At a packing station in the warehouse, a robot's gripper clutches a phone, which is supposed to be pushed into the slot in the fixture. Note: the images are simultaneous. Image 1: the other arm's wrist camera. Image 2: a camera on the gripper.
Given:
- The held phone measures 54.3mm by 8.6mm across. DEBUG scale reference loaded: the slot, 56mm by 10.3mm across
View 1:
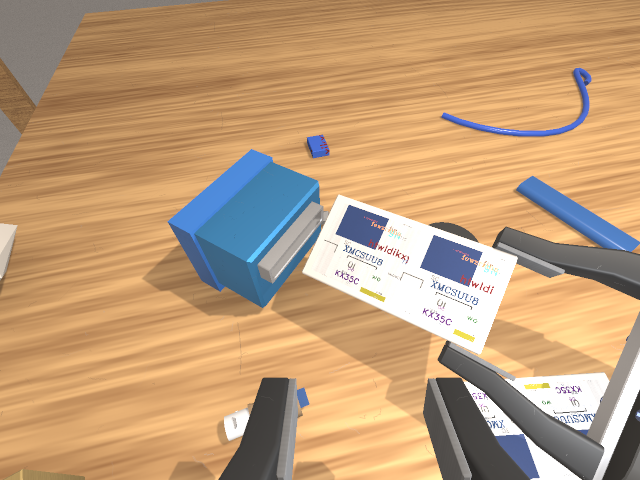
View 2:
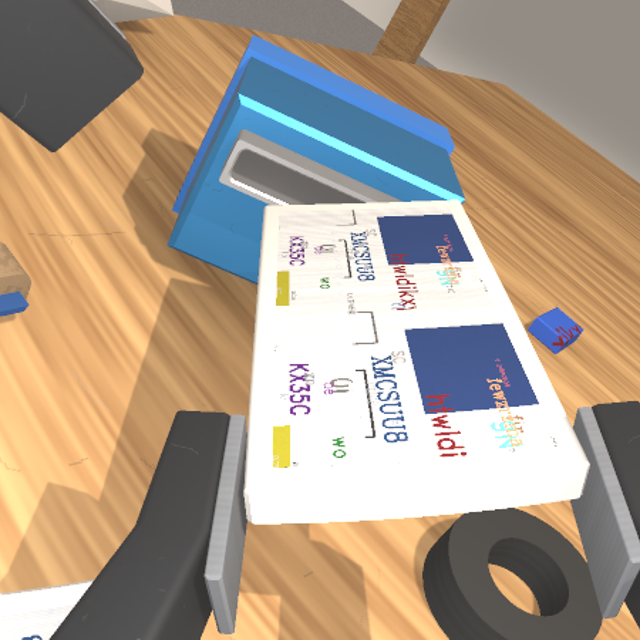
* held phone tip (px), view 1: (321, 234)
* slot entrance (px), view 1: (298, 243)
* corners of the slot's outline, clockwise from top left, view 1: (321, 209), (321, 219), (274, 279), (271, 270)
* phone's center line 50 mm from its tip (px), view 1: (395, 264)
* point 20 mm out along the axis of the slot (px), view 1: (325, 255)
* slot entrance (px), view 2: (323, 203)
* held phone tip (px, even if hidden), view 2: (362, 216)
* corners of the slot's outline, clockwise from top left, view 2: (242, 148), (415, 226), (398, 253), (228, 178)
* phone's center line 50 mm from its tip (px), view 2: (383, 312)
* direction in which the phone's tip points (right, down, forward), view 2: [-0.06, -0.31, 0.95]
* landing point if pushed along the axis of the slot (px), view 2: (361, 197)
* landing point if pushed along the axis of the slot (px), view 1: (306, 227)
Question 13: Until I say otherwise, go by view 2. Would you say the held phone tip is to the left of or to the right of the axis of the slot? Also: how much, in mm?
right, 11.1 mm
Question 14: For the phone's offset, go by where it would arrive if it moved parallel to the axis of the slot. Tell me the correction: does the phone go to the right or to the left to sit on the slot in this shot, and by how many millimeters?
To the left, 11.1 millimeters
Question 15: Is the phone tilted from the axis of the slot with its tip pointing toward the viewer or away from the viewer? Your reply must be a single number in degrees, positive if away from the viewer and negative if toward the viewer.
3
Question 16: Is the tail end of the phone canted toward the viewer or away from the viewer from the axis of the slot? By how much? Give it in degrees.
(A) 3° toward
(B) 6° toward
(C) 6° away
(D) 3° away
A
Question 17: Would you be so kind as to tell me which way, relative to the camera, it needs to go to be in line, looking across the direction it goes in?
Away from the camera
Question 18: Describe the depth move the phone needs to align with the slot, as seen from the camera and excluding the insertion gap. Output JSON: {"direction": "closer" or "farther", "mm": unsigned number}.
{"direction": "farther", "mm": 1.3}
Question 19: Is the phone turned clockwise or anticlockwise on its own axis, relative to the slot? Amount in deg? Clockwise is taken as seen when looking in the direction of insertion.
anticlockwise, 27°
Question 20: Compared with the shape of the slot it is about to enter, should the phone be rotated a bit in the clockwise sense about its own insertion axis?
Yes
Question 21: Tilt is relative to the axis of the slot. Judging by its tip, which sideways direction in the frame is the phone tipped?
Left
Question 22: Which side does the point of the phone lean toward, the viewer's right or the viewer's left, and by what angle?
The viewer's left, 2°
